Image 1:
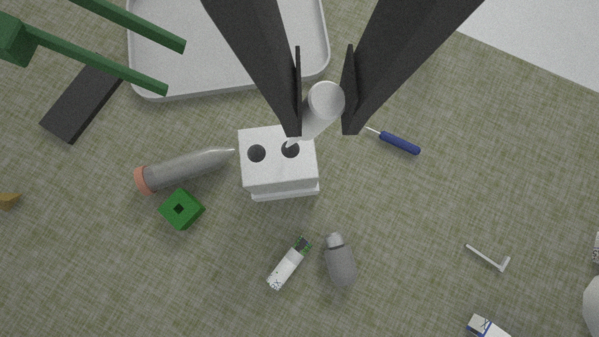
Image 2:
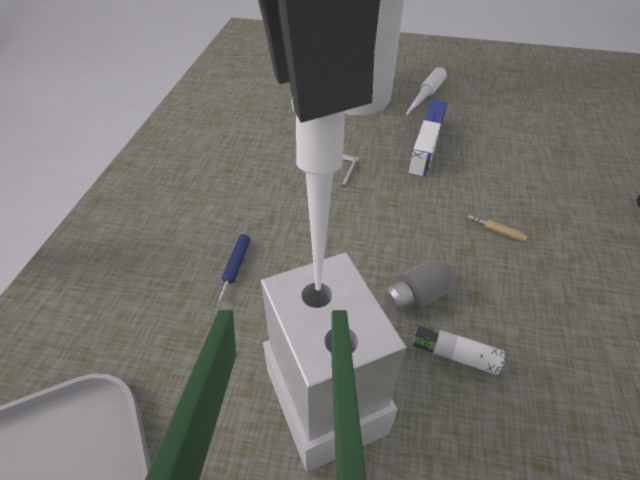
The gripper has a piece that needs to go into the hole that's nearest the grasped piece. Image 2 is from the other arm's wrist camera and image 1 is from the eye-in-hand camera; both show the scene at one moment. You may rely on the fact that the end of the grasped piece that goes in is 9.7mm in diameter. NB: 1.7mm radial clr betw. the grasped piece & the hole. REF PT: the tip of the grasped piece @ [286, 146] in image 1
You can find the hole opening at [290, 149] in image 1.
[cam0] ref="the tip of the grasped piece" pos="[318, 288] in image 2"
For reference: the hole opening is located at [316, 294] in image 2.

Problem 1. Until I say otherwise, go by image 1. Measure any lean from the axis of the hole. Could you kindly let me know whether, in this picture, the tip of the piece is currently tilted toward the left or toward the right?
The tip is tilted toward the left.
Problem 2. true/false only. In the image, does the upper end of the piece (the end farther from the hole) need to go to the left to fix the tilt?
true
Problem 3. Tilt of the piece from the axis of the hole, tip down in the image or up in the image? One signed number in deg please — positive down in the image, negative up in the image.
-3.8
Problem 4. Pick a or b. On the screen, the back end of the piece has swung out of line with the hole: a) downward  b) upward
a
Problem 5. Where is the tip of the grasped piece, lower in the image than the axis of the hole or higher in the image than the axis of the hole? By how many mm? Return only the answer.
0.1 mm higher
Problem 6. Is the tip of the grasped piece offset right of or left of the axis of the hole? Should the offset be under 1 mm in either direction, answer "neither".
left
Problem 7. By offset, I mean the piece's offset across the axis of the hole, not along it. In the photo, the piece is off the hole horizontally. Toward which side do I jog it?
The right side
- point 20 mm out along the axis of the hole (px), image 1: [289, 141]
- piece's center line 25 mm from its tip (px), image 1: [293, 138]
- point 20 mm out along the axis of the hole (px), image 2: [317, 264]
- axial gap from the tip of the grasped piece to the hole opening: 7.0 mm
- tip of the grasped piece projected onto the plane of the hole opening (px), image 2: [317, 298]
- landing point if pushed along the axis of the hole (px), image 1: [287, 148]
